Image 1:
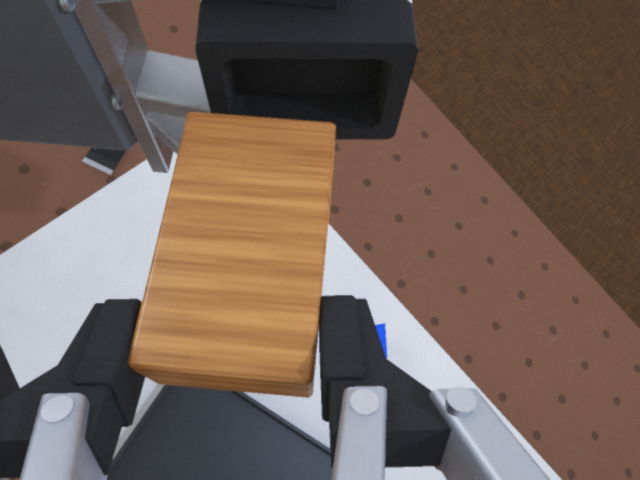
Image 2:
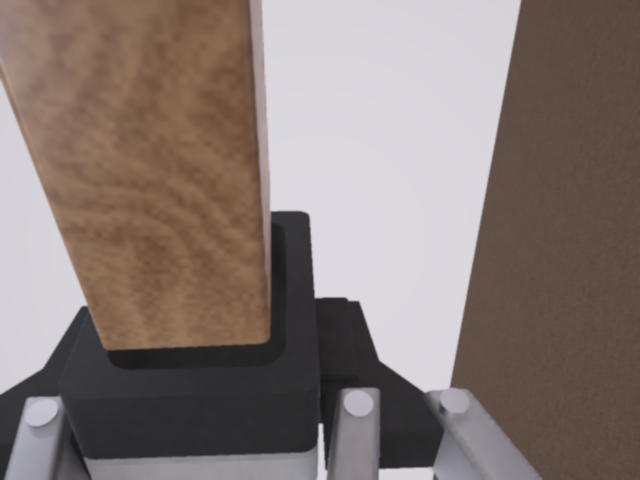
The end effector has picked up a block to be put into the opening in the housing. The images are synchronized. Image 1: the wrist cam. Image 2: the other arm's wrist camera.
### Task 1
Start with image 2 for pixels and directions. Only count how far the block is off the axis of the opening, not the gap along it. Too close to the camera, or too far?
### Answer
Too close.
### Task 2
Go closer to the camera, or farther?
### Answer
Farther.
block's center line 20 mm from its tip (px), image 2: [180, 129]
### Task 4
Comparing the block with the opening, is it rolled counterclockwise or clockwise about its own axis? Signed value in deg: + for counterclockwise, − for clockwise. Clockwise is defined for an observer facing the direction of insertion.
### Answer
+1
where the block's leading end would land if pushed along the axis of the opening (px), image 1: [266, 100]
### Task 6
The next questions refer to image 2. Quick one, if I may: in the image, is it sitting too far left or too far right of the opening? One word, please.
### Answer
left
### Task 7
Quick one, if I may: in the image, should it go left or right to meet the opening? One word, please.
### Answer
right
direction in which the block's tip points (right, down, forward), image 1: [0.09, -0.91, 0.41]
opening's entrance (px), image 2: [211, 282]
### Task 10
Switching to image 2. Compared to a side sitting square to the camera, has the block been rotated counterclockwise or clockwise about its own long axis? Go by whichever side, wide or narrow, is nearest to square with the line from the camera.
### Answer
clockwise
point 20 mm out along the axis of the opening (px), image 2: [198, 176]
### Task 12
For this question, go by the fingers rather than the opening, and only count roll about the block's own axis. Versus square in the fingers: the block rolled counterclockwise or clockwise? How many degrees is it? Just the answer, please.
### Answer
counterclockwise, 1 degree
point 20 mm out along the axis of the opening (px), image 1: [308, 166]
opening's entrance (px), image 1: [307, 97]
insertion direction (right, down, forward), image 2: [-0.02, 0.84, 0.55]
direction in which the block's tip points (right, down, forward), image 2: [-0.02, 0.77, 0.64]
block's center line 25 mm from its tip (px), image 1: [249, 236]
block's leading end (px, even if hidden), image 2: [201, 257]
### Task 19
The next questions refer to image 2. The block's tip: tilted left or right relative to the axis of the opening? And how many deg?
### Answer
right, 1 degree
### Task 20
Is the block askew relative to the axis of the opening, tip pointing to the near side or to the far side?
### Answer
far side
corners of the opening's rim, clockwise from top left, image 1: [219, 58], [395, 59], [379, 129], [233, 129]
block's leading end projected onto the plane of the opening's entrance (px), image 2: [210, 321]
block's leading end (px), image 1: [265, 141]
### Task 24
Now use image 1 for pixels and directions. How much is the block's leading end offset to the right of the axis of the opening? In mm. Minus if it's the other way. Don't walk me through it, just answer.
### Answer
-10.0
